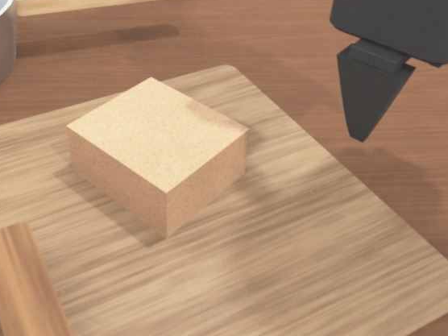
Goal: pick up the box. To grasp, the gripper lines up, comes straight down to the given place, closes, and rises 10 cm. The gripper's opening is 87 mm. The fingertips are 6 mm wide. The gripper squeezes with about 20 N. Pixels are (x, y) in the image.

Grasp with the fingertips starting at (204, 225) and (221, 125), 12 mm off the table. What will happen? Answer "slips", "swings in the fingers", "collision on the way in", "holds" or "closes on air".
slips
